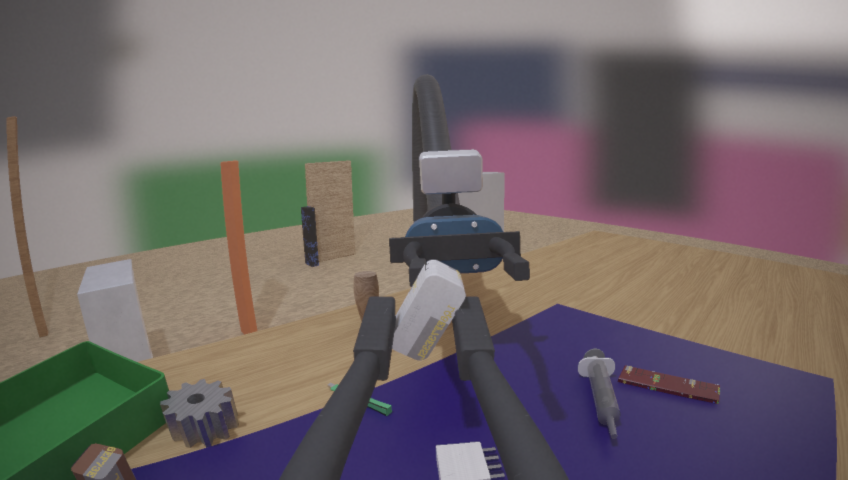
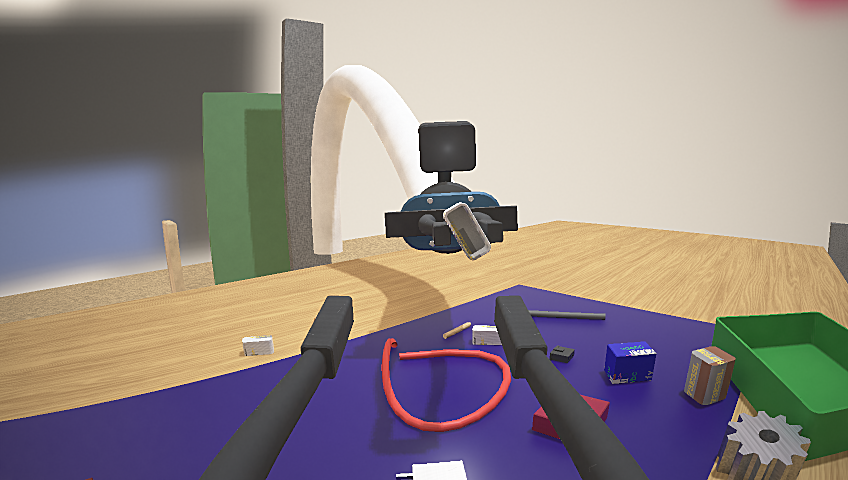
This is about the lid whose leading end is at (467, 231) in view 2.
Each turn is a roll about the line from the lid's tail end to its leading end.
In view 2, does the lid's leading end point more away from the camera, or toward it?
Toward

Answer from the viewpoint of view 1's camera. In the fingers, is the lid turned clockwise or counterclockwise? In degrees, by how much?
Clockwise, 28°

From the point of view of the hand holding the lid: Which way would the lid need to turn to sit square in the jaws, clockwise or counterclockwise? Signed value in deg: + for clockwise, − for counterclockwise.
-28

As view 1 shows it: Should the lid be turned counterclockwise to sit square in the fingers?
Yes

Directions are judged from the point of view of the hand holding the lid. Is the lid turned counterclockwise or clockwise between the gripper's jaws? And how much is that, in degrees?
Clockwise, 28°
